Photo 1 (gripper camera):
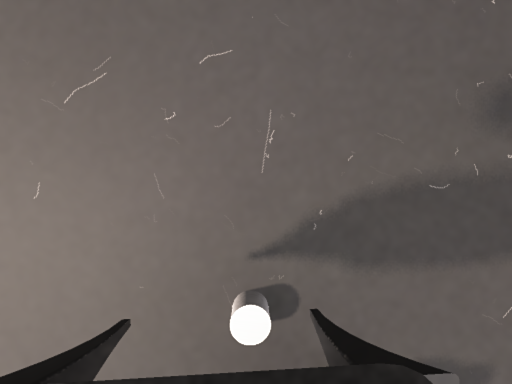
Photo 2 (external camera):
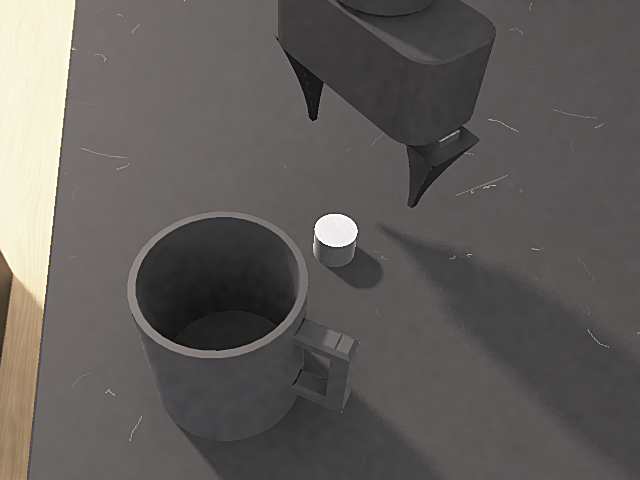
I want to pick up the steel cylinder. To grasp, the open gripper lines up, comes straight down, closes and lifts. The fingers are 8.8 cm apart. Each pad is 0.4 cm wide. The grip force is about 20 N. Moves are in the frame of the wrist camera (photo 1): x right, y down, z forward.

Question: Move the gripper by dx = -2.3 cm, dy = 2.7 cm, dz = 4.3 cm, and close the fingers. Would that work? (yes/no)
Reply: no

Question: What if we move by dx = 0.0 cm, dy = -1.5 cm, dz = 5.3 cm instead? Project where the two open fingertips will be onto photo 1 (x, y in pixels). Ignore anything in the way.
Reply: [171, 258] and [292, 252]
